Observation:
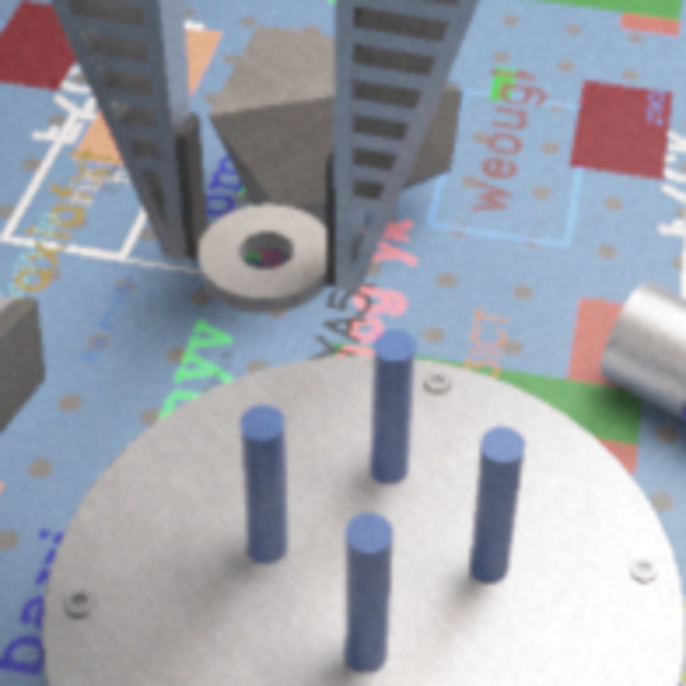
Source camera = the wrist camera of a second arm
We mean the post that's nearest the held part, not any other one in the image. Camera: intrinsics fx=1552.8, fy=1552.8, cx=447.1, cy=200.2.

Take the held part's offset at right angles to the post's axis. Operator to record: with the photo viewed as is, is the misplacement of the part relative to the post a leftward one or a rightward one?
Rightward
